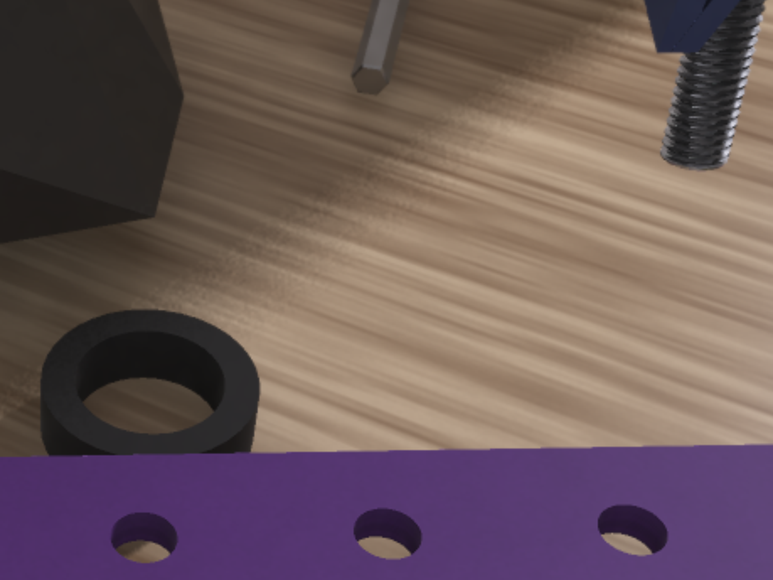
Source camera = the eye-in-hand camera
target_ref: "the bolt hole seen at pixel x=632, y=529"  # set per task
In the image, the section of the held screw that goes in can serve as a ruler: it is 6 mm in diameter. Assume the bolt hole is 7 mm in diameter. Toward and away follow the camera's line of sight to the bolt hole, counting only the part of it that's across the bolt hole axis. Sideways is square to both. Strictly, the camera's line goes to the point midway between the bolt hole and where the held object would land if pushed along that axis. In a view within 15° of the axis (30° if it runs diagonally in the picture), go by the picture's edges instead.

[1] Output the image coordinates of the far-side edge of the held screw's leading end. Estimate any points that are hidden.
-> (699, 145)
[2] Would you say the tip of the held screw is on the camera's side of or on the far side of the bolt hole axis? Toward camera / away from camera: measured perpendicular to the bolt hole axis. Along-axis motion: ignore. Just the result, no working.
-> far side
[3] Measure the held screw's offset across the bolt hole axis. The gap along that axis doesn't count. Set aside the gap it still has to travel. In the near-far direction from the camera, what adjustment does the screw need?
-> Move it nearer the camera.
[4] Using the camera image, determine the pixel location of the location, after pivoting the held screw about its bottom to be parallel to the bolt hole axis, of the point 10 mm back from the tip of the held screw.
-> (726, 62)
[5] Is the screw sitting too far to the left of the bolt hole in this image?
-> Yes
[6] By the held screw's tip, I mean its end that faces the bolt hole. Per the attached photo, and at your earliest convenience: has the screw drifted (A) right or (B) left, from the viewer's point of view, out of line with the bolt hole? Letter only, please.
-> B
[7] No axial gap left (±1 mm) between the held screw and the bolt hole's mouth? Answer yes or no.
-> no
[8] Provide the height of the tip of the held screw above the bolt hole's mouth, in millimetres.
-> 38 mm
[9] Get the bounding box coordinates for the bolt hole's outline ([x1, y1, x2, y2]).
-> [597, 504, 667, 555]
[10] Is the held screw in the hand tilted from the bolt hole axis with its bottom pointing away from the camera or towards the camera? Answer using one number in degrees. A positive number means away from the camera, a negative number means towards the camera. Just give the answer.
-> -8.6
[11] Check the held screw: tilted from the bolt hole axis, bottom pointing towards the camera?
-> yes
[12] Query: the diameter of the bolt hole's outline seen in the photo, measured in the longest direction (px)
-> 72 px
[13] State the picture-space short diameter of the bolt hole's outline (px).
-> 47 px
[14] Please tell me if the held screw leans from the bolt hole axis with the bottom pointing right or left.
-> right
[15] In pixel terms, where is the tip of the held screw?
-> (693, 157)
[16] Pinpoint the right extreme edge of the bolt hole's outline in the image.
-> (667, 541)
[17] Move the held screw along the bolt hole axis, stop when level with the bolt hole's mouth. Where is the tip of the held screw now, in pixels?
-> (589, 451)
